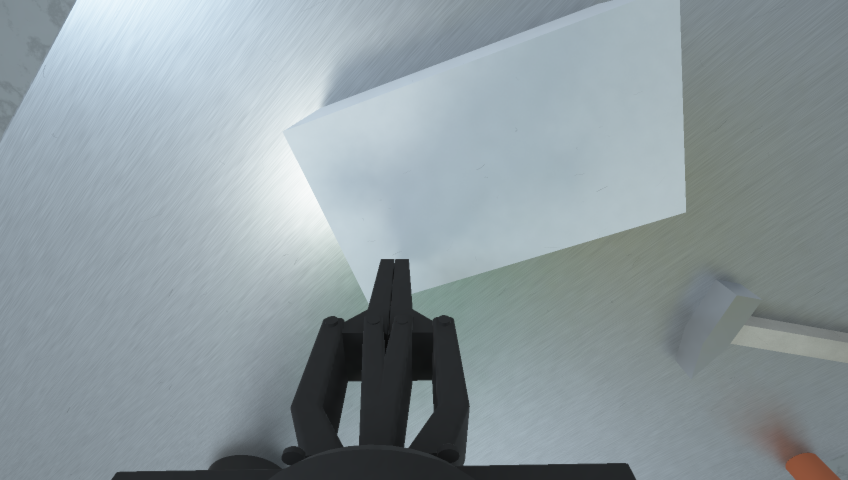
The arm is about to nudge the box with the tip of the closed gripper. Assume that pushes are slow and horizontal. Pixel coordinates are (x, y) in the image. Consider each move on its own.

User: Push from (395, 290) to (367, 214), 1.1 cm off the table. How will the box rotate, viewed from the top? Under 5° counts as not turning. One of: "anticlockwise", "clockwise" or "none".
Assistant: clockwise

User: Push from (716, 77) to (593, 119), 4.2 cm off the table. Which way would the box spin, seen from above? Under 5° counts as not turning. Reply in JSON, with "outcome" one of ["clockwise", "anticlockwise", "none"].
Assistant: {"outcome": "none"}

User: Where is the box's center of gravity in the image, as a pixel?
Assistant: (483, 154)

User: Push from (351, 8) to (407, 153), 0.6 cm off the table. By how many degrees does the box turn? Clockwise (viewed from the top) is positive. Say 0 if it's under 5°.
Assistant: -27

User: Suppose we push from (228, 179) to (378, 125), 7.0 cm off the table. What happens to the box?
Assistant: It slides, and turns clockwise by about 15° (seen from above).
